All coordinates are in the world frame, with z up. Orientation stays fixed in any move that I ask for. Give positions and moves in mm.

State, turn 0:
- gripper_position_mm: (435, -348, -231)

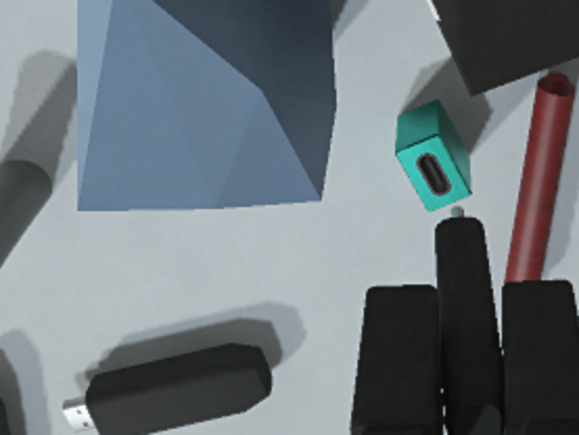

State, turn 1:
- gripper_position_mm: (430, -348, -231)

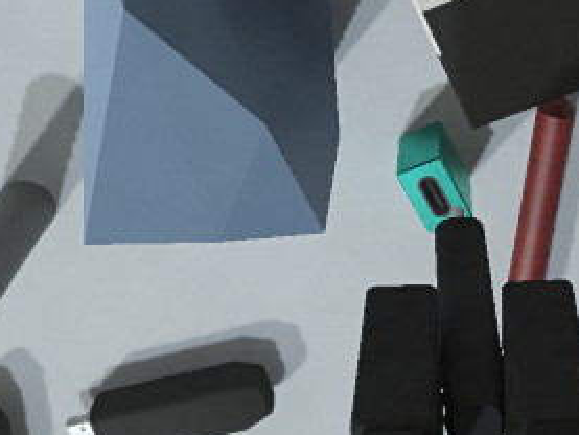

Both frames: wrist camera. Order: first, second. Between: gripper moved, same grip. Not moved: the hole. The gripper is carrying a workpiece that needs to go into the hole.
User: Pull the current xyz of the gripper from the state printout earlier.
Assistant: (430, -348, -231)
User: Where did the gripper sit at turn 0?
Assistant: (435, -348, -231)
